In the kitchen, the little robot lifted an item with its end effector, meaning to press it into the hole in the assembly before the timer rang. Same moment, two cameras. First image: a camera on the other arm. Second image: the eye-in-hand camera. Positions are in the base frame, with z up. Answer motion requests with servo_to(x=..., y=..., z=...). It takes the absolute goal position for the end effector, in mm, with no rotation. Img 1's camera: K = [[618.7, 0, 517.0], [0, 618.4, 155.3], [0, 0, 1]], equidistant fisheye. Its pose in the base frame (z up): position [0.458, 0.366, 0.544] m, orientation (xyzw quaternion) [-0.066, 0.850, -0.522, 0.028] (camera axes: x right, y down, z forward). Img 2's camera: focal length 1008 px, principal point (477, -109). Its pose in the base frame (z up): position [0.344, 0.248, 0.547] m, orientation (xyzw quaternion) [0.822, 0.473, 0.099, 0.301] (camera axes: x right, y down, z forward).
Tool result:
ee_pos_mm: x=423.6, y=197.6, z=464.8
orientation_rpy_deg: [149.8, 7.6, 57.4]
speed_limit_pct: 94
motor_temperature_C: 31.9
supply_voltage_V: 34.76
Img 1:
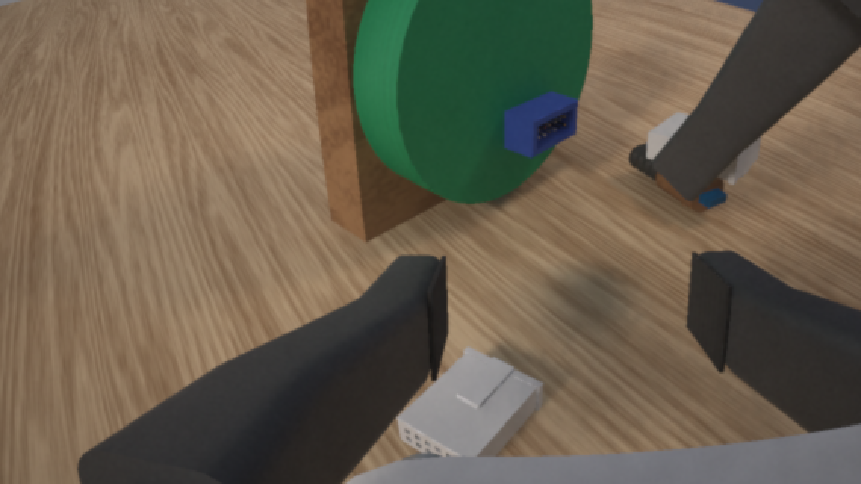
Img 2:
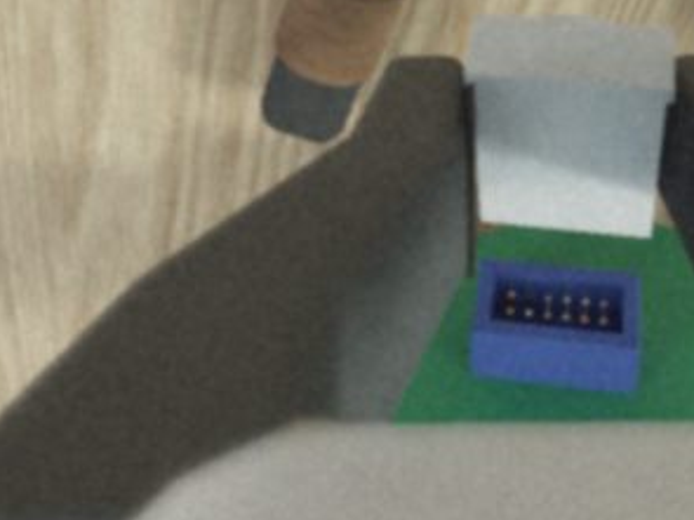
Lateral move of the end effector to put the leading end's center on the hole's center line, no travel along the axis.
servo_to(x=423.3, y=197.1, z=453.9)
